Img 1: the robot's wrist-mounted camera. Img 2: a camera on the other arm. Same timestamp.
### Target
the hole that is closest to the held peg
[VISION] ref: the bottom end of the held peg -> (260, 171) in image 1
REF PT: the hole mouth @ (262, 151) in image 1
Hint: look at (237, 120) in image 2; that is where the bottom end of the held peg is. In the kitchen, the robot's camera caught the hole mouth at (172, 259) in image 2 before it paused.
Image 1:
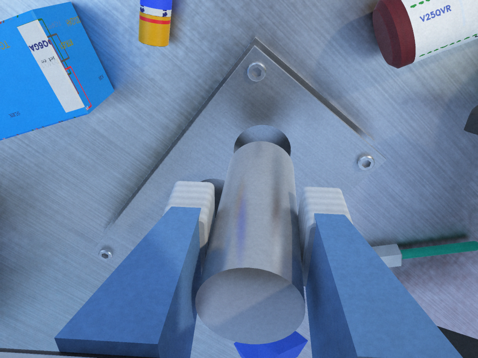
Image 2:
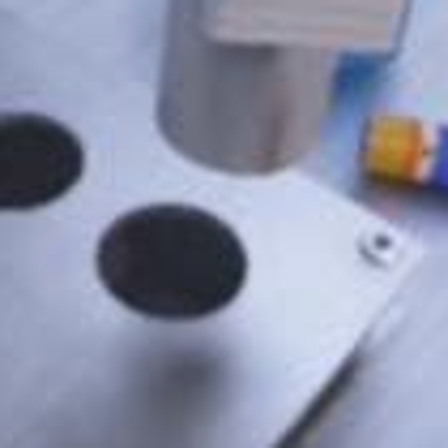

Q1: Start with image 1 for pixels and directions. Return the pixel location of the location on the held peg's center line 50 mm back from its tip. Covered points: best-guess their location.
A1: (250, 299)
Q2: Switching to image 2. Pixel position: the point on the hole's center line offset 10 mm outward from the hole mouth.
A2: (178, 208)
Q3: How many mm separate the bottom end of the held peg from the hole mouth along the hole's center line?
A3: 25 mm
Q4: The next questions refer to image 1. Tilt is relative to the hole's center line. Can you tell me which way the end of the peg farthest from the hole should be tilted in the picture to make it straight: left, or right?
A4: Right
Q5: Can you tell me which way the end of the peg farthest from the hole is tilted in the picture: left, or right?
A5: Left
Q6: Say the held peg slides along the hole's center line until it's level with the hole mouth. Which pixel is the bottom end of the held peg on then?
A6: (261, 137)
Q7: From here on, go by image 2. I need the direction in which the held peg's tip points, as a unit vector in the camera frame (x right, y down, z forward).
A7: [-0.07, 0.68, 0.73]
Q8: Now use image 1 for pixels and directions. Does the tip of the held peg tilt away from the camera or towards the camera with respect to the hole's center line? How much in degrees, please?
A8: Away, 1°
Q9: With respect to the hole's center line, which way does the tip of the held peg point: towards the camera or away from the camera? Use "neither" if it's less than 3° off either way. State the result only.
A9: neither
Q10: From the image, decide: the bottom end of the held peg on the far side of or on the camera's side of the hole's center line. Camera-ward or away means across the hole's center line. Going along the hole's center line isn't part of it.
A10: Camera's side
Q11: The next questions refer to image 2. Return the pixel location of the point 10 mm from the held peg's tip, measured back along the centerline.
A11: (248, 52)
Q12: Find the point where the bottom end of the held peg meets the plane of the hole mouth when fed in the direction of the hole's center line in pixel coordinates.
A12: (214, 257)
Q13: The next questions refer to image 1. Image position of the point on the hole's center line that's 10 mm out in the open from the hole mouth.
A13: (262, 164)
